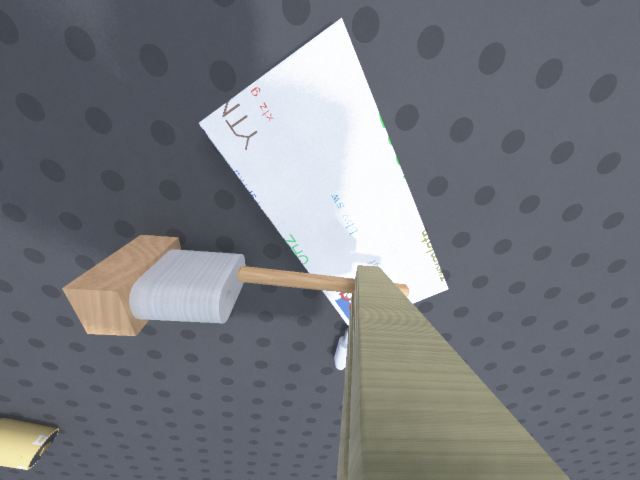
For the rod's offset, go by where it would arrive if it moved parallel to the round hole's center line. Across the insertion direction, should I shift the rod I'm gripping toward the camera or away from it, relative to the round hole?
I should shift it away from the camera.
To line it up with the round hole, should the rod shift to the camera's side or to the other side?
the other side
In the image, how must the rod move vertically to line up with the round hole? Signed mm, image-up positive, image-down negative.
-9.5 mm
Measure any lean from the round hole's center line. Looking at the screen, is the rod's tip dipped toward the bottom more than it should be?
No
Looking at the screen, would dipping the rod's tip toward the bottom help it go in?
Yes
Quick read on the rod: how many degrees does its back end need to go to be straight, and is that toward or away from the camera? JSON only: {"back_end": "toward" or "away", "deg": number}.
{"back_end": "toward", "deg": 3.2}
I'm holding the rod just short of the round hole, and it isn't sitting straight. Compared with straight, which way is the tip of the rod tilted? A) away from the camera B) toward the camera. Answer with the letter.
B
